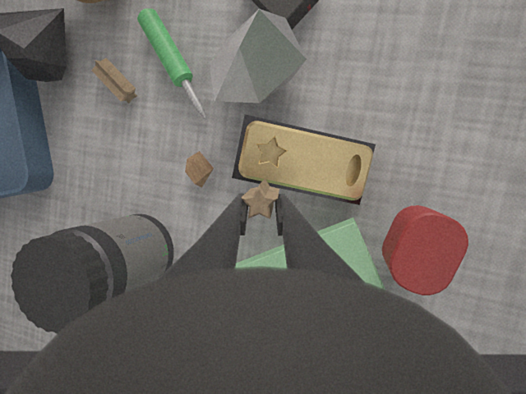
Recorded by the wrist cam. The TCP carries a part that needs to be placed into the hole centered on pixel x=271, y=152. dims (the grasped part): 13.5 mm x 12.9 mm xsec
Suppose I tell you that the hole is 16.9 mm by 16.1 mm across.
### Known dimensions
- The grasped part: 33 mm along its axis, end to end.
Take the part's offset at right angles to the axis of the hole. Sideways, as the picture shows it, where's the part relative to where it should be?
Too far left
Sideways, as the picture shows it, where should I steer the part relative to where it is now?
Further right
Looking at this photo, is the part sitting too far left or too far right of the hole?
It's sitting too far left.
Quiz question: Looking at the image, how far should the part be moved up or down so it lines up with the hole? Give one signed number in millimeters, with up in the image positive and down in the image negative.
+19 mm
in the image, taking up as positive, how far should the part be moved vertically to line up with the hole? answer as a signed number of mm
+19 mm
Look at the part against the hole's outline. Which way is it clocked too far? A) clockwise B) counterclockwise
B
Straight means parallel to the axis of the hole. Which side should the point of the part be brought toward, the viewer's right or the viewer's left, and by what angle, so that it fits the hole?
The viewer's left, 7°
